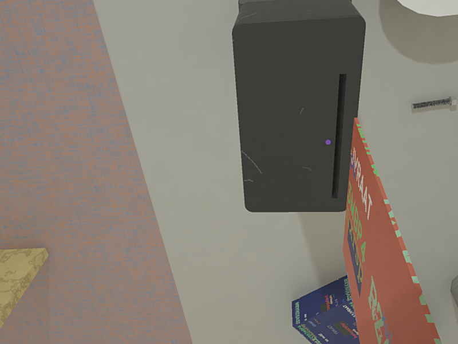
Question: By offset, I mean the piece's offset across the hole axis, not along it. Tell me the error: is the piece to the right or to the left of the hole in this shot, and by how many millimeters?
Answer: To the left, 0.6 millimeters
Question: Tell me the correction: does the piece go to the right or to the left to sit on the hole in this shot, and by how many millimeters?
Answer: To the right, 0.6 millimeters
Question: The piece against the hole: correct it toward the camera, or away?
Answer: toward the camera
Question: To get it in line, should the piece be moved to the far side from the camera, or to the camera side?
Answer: To the camera side, 2.0 mm.
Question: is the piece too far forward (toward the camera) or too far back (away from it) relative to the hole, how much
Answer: too far back, 2.0 mm
